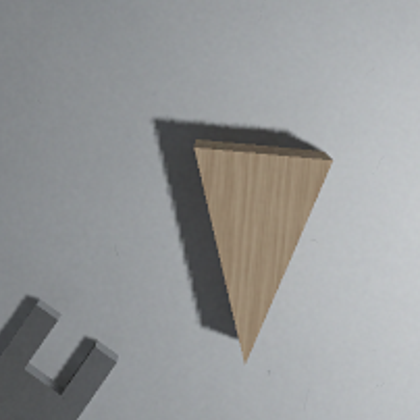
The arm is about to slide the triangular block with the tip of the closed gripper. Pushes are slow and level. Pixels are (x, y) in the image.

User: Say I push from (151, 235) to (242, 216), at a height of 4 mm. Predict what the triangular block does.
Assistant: It slides along with almost no turn.

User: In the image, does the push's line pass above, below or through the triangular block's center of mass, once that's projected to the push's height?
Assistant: Through it

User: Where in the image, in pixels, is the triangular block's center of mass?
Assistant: (255, 216)
